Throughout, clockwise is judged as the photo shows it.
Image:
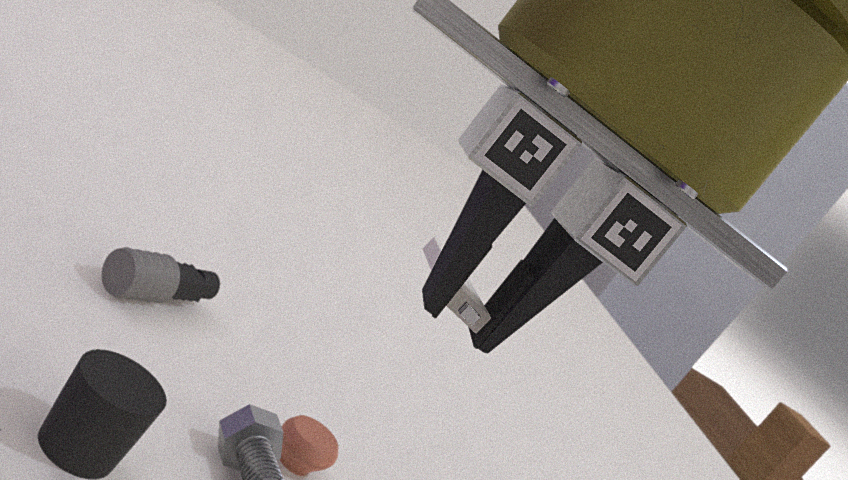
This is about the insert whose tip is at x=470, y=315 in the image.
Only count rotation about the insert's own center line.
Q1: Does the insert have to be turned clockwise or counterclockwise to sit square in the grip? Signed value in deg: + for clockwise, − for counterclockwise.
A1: -7
